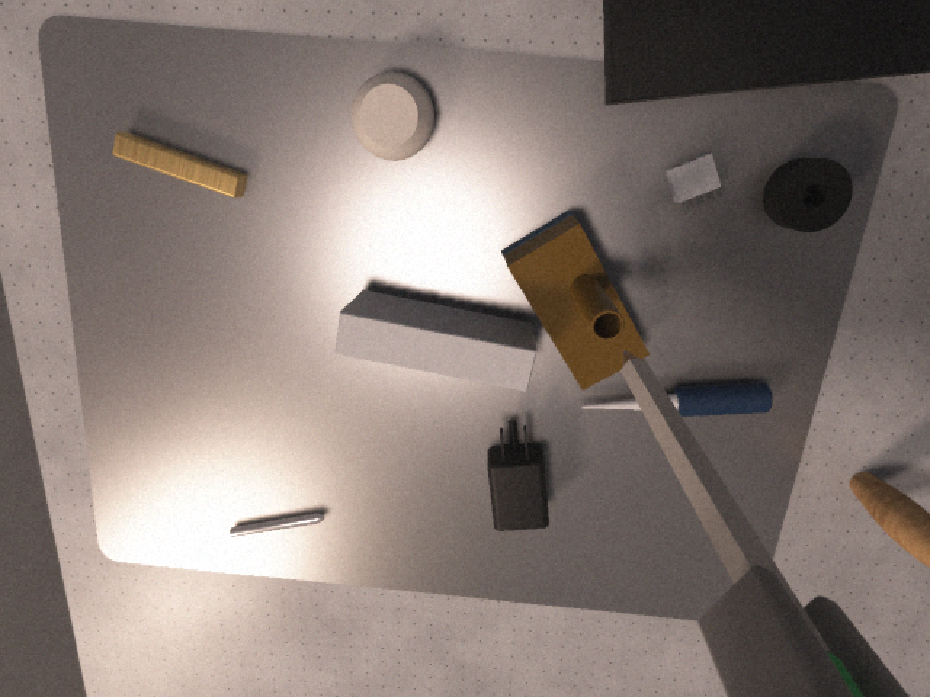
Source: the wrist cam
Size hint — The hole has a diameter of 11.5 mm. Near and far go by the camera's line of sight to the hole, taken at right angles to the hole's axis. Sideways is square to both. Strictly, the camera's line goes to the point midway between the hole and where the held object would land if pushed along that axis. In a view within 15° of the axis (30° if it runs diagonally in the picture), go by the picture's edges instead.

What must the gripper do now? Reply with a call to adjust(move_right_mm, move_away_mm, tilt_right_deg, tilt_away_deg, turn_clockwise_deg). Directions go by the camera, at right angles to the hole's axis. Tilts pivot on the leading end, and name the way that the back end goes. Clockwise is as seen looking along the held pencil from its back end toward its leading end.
adjust(-0.4, 0.2, 1, 1, 0)
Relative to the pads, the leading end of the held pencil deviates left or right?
right
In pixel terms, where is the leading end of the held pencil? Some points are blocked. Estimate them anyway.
(624, 352)
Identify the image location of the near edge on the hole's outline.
(601, 315)
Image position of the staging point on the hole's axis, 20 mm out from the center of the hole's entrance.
(619, 345)
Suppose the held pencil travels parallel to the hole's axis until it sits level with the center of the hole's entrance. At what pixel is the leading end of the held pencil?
(608, 325)
